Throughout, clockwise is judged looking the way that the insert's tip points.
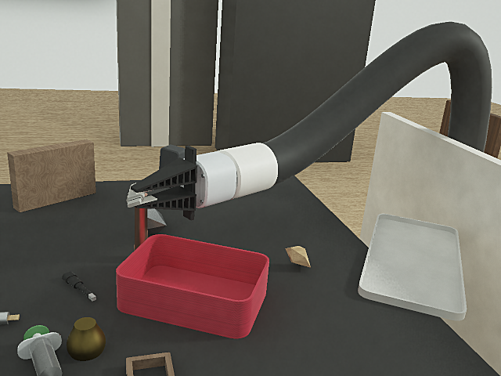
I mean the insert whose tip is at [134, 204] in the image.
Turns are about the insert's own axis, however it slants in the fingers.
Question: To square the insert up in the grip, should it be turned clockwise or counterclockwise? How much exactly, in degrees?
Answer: Counterclockwise, 19°
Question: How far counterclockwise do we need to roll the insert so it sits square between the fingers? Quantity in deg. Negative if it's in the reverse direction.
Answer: 19
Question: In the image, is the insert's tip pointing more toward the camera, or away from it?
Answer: Toward
